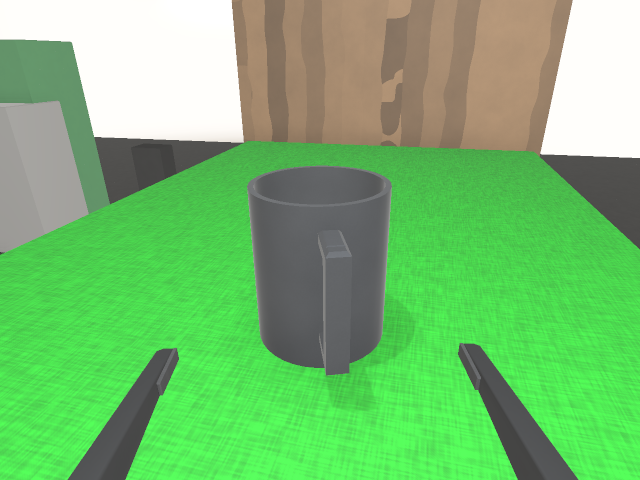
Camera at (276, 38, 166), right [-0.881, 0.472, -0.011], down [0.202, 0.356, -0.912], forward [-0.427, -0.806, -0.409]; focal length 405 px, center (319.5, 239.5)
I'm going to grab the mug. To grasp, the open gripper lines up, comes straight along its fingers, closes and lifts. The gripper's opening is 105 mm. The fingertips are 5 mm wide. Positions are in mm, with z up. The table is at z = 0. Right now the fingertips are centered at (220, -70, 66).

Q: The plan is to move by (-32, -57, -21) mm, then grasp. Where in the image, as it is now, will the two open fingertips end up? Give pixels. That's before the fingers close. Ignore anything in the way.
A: (224, 304) and (417, 301)

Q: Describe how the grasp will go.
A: It's held firmly, and lifts cleanly.
